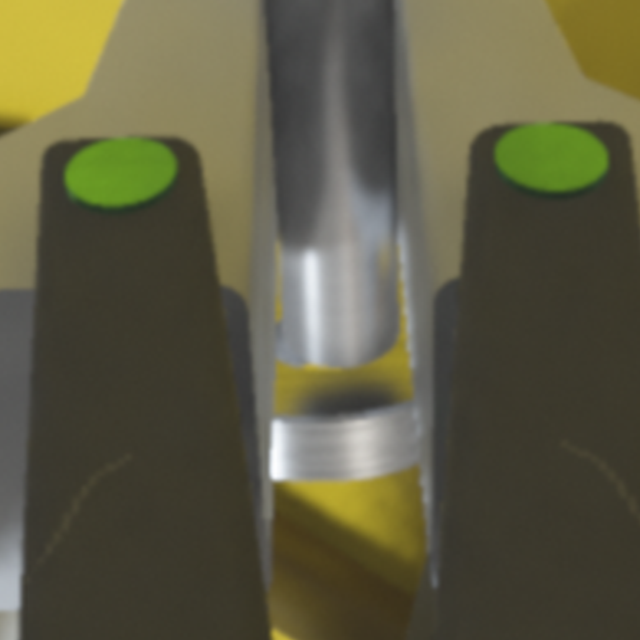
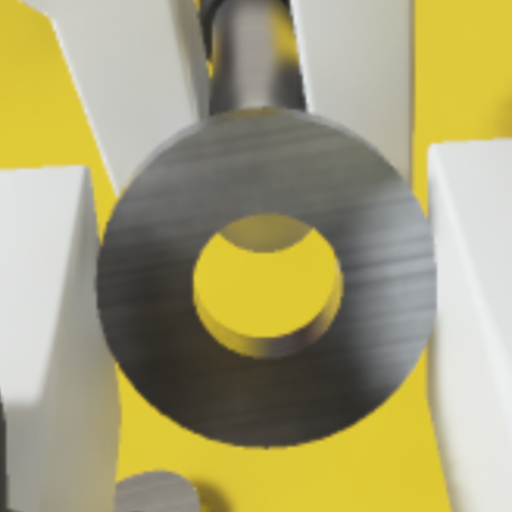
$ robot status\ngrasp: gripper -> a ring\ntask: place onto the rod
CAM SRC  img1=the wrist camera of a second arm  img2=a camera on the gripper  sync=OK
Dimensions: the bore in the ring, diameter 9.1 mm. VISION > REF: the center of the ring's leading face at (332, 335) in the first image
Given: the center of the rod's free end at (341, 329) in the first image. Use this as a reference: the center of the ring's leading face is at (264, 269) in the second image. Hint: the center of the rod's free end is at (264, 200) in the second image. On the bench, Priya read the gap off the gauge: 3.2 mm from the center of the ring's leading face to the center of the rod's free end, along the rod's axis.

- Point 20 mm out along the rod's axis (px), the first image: (349, 556)
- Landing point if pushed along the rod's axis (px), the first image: (330, 296)
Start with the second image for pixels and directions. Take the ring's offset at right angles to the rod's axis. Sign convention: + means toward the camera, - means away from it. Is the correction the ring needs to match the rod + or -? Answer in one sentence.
The correction is +.
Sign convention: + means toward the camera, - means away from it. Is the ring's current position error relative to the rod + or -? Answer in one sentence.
The error is -.
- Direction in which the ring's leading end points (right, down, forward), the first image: [-0.09, -0.96, -0.26]
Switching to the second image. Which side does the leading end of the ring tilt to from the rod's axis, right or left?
Left
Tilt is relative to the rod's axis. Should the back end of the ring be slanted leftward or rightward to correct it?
It should be slanted leftward.
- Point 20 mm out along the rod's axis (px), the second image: (274, 345)
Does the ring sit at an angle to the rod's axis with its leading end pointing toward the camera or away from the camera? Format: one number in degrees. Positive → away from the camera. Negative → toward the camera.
11
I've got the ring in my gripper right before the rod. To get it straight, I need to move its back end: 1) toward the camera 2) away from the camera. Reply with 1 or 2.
2
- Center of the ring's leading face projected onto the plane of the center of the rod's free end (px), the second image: (263, 248)
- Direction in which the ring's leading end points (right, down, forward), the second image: [-0.01, -0.22, 0.98]
